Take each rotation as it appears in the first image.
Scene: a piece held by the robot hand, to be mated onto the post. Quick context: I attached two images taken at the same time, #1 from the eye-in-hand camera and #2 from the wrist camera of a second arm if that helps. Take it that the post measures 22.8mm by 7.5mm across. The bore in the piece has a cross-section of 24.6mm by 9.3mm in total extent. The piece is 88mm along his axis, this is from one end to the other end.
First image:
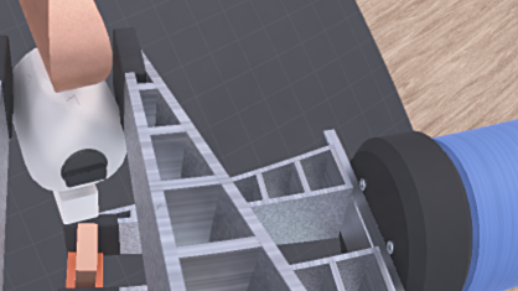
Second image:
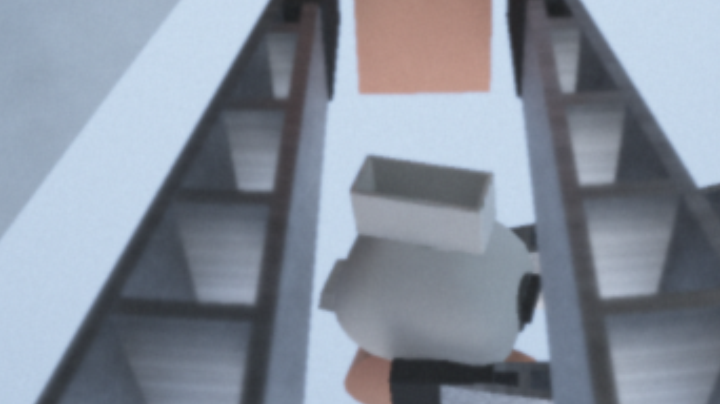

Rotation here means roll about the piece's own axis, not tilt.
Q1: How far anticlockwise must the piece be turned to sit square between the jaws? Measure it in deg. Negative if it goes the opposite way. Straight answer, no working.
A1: -12.7
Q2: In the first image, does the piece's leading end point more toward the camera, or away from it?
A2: away
